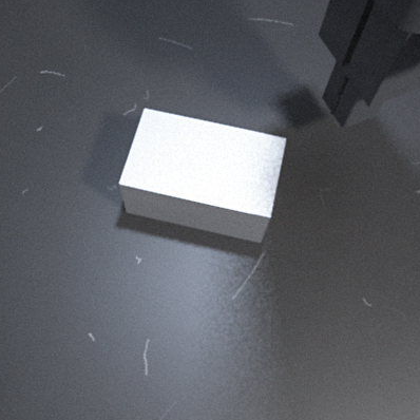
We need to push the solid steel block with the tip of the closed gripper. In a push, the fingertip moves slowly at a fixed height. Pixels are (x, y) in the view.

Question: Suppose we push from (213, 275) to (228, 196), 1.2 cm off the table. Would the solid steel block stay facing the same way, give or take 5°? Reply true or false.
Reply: false
